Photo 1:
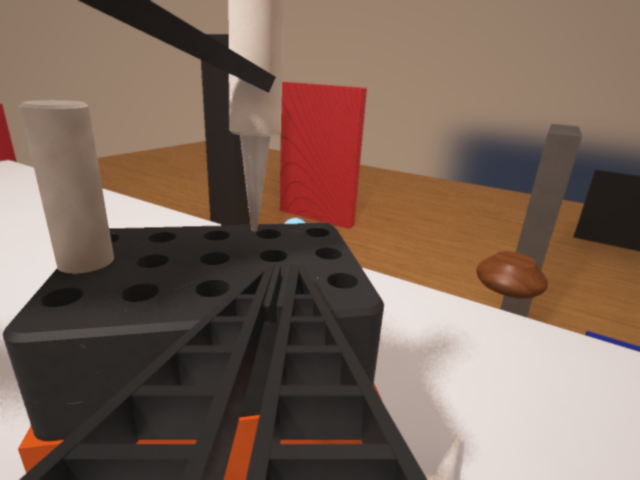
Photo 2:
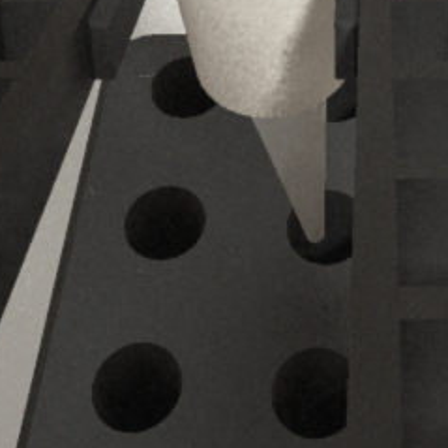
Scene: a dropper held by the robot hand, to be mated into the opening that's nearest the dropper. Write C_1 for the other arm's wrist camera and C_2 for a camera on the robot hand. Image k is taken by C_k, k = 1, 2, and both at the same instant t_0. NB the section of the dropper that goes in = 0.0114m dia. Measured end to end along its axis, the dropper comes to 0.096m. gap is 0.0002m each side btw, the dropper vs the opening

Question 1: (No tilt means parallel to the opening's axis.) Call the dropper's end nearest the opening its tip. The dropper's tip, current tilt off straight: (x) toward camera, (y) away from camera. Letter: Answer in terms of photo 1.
x
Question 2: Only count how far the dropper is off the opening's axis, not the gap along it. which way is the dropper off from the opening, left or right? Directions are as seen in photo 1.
left
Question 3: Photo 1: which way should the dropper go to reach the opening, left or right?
right
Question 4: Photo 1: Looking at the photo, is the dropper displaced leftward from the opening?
Yes
